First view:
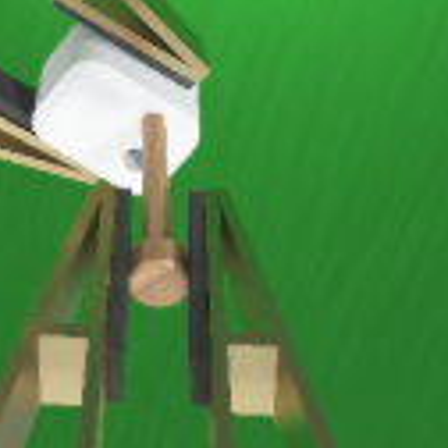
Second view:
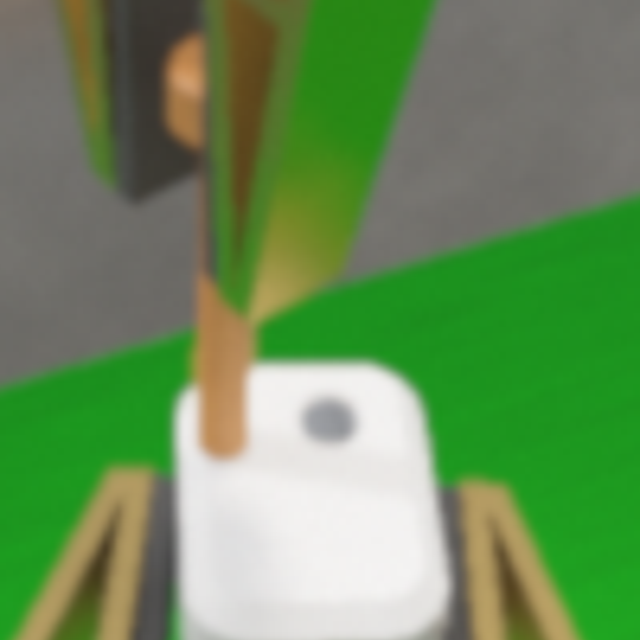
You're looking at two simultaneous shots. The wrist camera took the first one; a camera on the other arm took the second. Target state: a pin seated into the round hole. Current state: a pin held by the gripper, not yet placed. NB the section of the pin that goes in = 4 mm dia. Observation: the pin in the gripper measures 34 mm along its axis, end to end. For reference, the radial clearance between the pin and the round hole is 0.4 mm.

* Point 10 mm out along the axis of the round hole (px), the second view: [336, 321]
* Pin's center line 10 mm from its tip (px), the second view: [224, 338]
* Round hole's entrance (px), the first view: [135, 161]
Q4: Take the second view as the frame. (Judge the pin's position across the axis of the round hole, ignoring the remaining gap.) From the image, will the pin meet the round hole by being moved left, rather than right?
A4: No
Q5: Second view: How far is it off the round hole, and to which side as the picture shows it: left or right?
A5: 8.1 mm to the left
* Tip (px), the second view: [222, 441]
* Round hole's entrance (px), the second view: [330, 417]
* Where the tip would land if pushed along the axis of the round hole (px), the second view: [222, 444]
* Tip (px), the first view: [153, 121]
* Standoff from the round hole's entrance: 0.3 mm
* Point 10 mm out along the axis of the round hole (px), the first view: [133, 202]
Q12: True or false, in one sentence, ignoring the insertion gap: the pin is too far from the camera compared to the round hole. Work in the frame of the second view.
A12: False, it is not too far from the camera.
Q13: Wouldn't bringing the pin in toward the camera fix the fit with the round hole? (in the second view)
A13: No
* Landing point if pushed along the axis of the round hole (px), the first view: [153, 120]
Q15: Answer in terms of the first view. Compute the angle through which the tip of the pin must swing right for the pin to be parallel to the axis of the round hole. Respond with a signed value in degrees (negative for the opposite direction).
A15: 2
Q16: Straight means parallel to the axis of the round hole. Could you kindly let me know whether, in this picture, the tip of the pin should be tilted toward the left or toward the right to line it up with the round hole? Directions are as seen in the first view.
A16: The tip should be tilted toward the right.
